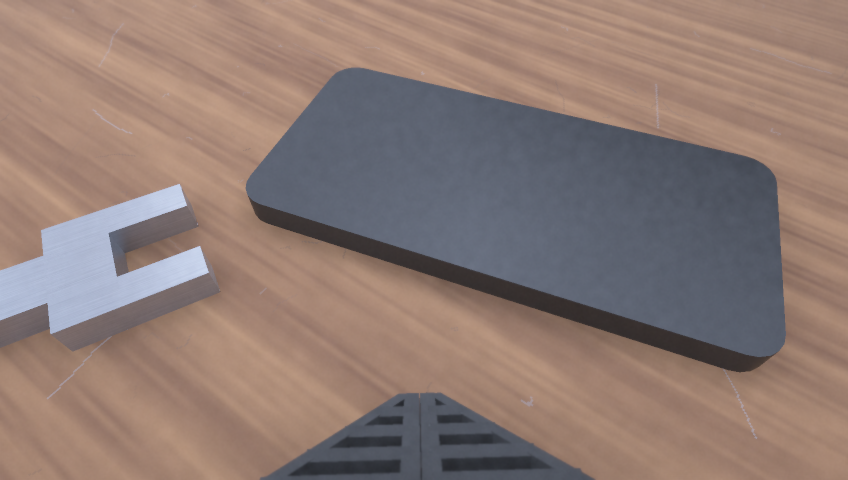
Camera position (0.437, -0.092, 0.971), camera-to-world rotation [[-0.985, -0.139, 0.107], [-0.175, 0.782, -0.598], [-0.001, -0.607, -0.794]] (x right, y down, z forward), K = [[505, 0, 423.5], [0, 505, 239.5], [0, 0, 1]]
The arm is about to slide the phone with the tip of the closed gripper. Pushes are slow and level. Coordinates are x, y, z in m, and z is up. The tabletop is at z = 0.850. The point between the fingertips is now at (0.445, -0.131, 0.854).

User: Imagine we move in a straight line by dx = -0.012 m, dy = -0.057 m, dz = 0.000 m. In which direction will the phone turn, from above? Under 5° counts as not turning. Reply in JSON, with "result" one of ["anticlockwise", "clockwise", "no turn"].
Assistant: {"result": "no turn"}

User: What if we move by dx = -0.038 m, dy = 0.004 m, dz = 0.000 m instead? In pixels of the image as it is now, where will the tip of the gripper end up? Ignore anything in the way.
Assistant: (589, 459)
